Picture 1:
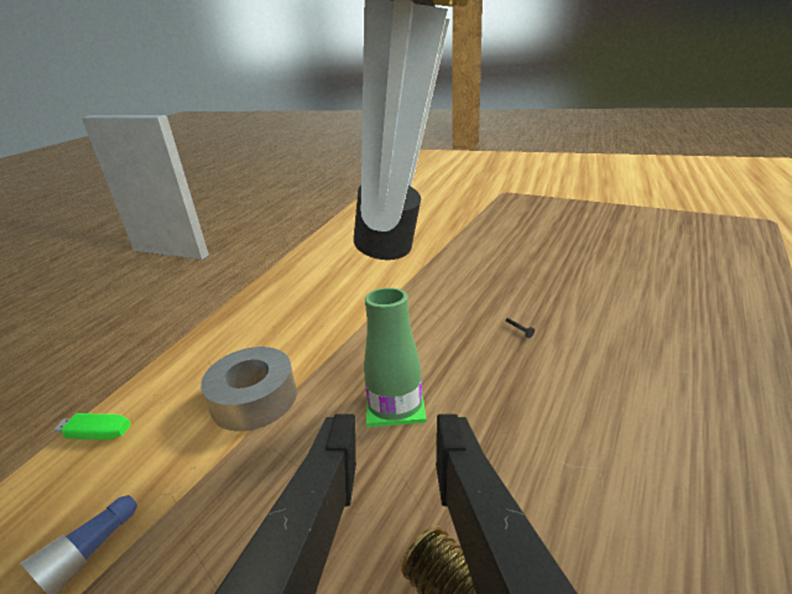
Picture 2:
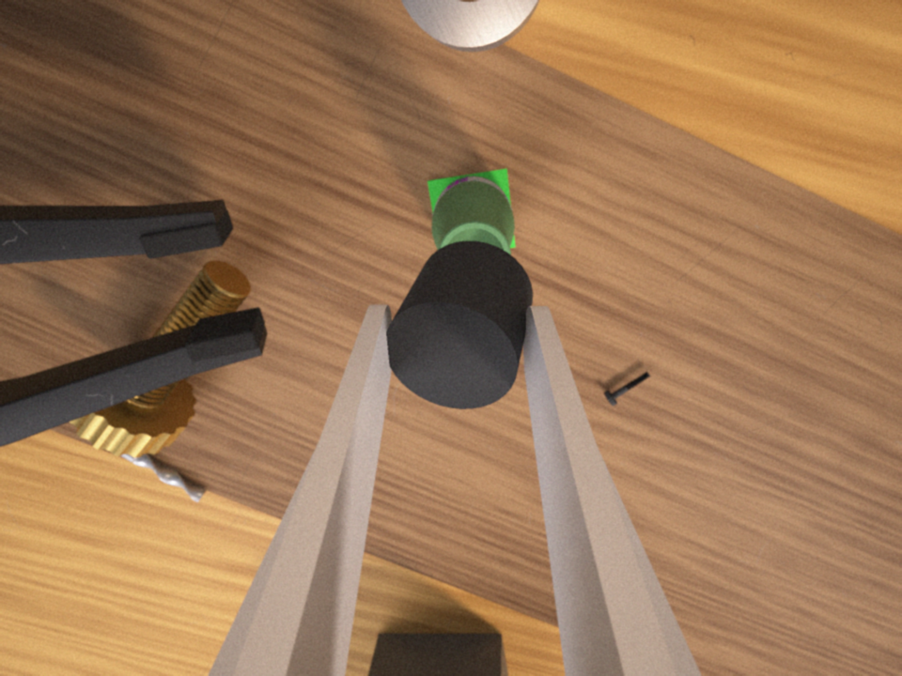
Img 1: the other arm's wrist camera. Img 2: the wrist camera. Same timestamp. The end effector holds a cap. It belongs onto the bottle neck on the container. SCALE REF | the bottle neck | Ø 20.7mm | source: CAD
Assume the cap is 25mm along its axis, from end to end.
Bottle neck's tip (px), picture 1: (386, 296)
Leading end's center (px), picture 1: (382, 243)
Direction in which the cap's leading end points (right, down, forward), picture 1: [-0.14, 0.75, 0.64]
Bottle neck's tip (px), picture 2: (474, 258)
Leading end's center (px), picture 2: (475, 292)
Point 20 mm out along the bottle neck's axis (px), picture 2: (475, 280)
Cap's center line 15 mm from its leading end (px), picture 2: (460, 330)
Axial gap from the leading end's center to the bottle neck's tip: 27.2 mm
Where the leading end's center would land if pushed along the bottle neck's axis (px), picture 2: (473, 260)
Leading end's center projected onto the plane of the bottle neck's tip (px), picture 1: (387, 296)
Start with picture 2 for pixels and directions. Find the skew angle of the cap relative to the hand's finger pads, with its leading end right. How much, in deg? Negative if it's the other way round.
13
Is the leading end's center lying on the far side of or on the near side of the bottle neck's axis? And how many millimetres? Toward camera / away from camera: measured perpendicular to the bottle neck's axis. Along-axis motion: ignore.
0.6 mm to the far side
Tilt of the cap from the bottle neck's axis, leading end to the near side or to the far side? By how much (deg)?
13° to the near side
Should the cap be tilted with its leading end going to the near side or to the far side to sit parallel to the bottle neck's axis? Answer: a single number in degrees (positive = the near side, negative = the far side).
-13
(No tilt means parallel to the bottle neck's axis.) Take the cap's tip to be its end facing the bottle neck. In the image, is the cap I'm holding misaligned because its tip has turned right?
Yes
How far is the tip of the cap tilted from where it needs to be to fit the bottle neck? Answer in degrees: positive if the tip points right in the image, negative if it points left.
+13°
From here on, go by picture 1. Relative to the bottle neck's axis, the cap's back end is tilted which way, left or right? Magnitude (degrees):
11° right
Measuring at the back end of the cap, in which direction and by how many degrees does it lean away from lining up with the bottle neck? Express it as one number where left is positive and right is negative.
-11°
